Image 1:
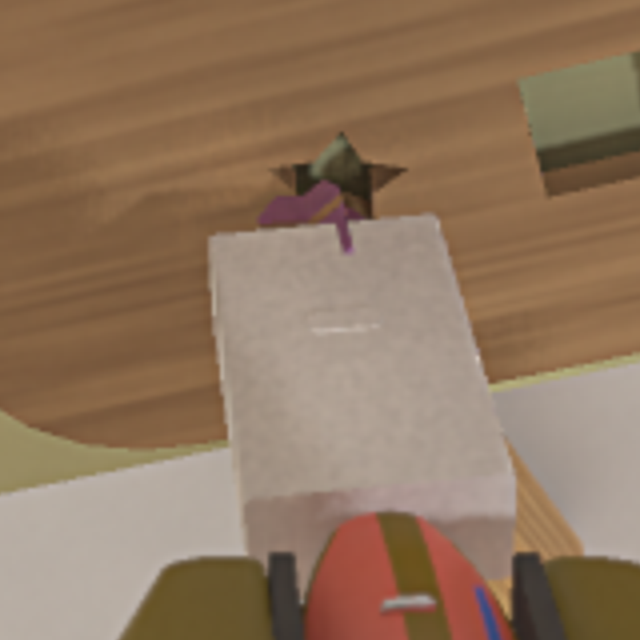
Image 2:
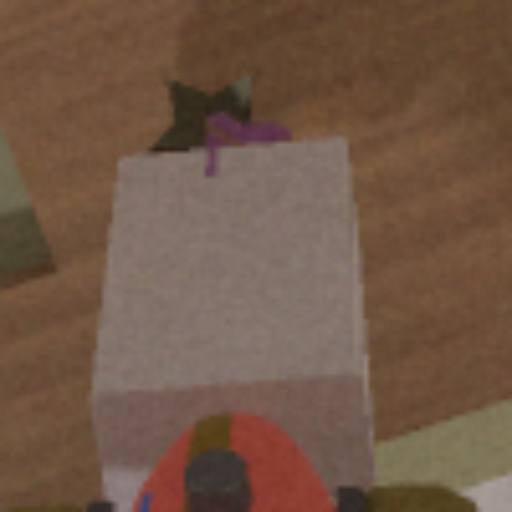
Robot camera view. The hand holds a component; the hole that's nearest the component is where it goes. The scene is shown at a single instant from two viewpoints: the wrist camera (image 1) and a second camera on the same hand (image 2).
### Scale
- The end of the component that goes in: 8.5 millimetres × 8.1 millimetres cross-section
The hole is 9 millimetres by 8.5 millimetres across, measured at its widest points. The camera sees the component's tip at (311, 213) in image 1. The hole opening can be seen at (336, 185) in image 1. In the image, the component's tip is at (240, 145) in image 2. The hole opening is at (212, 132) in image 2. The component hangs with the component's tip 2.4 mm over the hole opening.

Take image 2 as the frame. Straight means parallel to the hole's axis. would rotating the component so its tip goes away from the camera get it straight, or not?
yes
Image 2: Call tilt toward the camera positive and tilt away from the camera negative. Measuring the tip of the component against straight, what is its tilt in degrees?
+9°
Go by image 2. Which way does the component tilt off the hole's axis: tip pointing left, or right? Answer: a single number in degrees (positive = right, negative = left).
2
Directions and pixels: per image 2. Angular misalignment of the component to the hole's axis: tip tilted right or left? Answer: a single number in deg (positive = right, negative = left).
2
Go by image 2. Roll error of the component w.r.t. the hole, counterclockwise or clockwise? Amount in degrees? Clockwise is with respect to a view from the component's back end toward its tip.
Clockwise, 13 degrees
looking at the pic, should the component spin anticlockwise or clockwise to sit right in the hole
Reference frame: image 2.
anticlockwise
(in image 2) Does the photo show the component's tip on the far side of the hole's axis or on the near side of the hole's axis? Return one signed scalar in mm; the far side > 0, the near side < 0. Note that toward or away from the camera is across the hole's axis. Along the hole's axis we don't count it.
-0.1
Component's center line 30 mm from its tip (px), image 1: (386, 564)
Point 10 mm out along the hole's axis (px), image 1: (350, 302)
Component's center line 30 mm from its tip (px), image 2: (233, 469)
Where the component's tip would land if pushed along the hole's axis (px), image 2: (239, 131)
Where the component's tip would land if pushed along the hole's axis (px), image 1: (308, 185)
